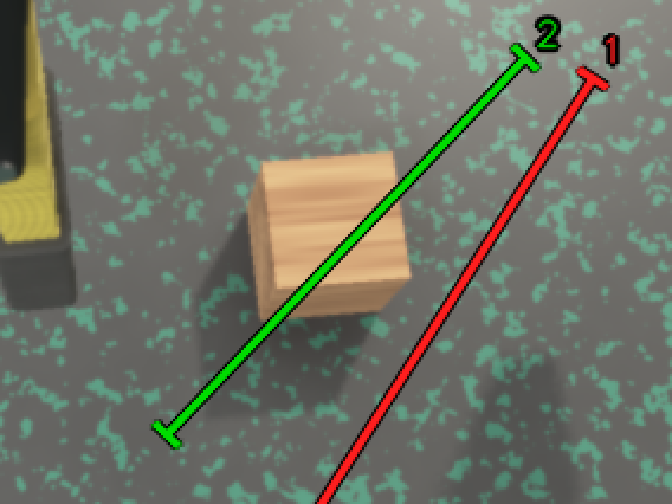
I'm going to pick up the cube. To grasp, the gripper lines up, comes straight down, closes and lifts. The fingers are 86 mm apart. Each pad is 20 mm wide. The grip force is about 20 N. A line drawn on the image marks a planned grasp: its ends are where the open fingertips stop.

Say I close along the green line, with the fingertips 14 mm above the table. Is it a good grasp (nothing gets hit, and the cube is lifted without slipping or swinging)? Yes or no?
Yes
